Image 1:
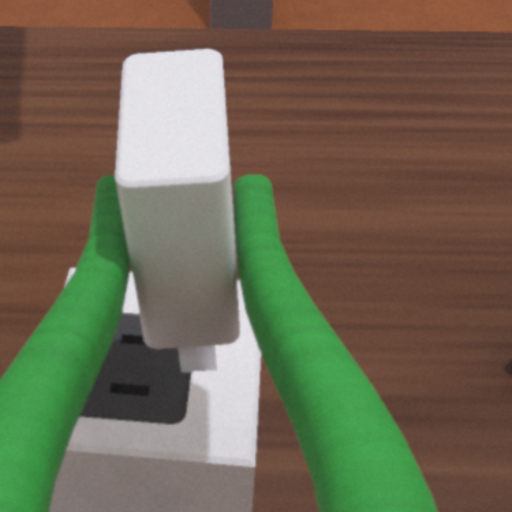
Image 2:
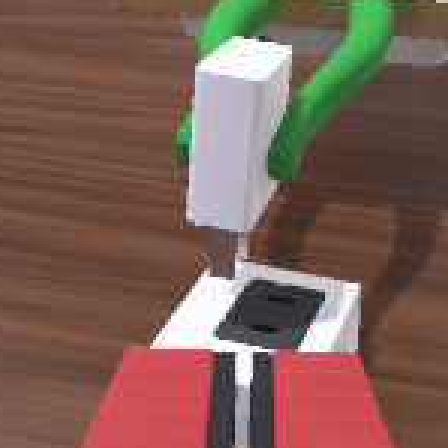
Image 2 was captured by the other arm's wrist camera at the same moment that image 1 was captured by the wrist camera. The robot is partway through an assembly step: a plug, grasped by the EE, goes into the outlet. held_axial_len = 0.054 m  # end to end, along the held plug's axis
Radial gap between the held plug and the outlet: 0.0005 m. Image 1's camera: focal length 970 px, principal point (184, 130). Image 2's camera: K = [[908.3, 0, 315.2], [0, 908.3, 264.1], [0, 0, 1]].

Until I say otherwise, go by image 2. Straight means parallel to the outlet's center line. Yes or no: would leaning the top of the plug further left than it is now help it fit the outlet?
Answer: yes
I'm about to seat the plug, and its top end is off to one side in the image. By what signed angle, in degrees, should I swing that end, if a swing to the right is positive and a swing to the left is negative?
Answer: -7°
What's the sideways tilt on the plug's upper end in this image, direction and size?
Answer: Right, 7°
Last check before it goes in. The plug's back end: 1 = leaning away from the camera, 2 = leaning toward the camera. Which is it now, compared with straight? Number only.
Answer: 1
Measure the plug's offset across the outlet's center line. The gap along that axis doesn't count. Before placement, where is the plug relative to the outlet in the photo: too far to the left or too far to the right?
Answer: It's too far to the left.
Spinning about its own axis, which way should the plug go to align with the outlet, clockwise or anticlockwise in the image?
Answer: It should go clockwise.
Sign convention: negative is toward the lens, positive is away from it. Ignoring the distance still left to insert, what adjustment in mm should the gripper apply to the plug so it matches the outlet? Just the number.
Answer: -7
